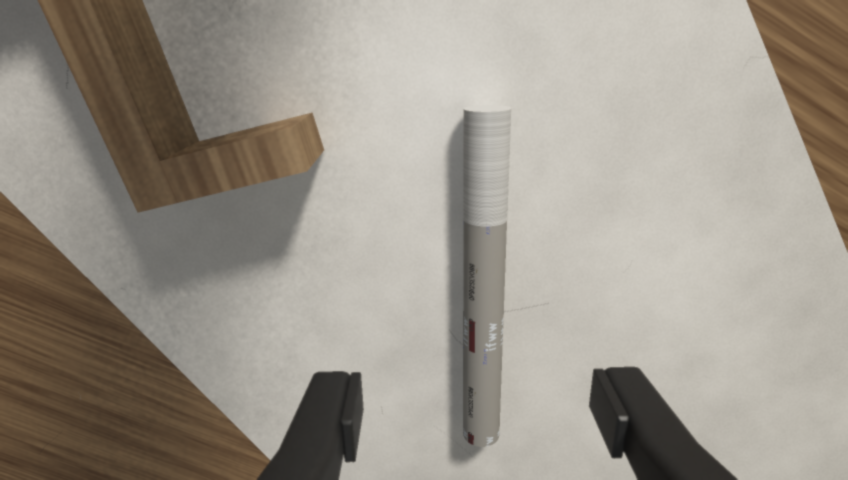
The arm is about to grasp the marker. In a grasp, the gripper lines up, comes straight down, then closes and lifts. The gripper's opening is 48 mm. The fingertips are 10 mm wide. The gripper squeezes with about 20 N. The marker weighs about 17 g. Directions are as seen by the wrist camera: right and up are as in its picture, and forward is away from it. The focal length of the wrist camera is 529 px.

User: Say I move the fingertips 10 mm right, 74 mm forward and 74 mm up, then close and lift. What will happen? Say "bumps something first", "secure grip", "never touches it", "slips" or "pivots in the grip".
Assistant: secure grip

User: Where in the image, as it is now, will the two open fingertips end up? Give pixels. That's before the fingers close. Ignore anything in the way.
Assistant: [414, 118] and [551, 116]

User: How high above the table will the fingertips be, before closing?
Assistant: 4 mm
